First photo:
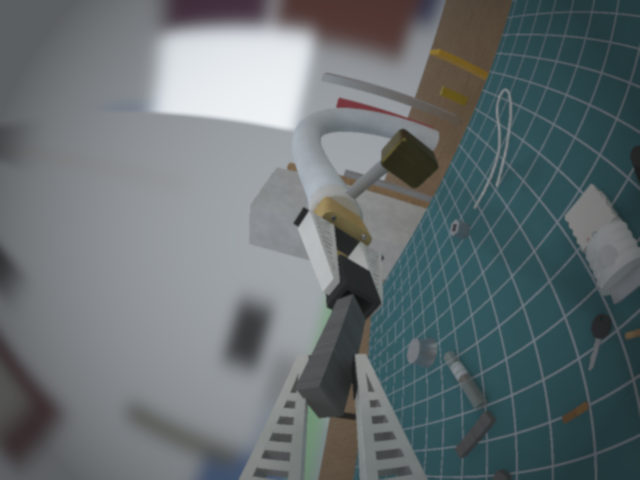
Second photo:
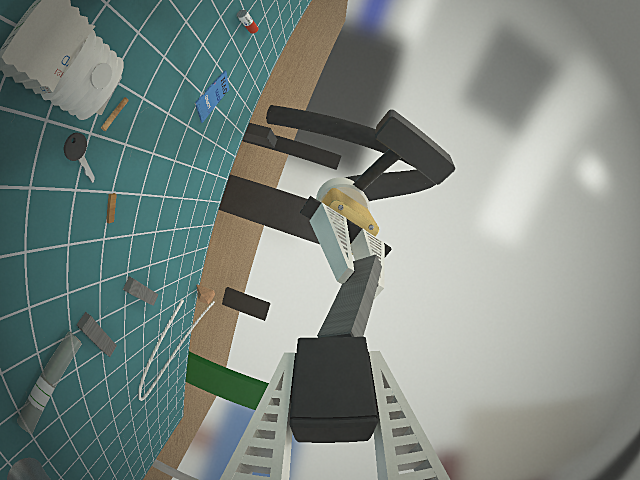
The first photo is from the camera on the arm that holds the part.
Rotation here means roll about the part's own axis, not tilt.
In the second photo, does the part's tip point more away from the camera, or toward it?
Toward

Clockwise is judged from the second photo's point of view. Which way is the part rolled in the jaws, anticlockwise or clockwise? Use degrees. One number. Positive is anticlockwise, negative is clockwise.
-27

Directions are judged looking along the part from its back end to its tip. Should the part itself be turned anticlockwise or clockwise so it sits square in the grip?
Clockwise

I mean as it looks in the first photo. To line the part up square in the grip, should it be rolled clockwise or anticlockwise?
Clockwise
